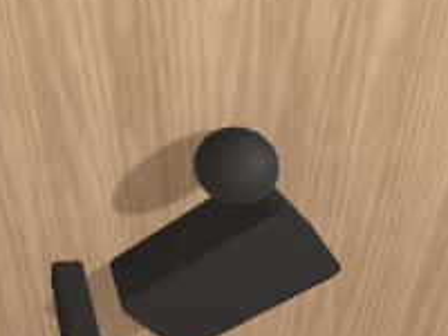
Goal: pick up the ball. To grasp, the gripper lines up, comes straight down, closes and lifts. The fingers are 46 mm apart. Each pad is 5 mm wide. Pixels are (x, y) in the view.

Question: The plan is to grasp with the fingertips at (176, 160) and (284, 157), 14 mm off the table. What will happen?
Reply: It's held firmly, and lifts cleanly.
